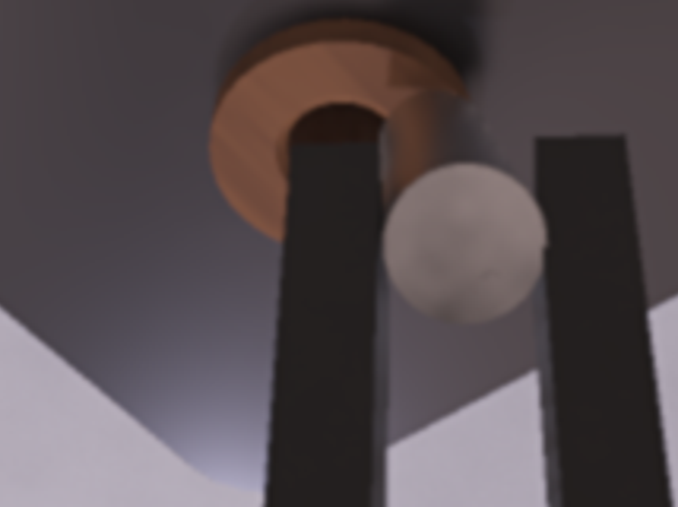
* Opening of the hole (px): [342, 153]
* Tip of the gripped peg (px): [435, 145]
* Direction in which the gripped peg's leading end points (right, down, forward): [0.02, -0.22, 0.98]
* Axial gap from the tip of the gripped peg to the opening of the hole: 2.9 mm
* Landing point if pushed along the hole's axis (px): [434, 127]
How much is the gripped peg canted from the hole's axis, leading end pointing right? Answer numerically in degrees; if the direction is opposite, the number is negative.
-1
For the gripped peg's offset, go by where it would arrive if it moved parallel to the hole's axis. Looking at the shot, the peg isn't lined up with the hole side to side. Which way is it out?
Right
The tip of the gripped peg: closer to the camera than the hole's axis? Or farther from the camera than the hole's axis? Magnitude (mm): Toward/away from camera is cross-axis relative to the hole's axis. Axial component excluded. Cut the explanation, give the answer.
Closer, 3.4 mm
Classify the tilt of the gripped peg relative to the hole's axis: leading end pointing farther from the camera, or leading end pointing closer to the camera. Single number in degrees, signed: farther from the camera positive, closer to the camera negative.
31
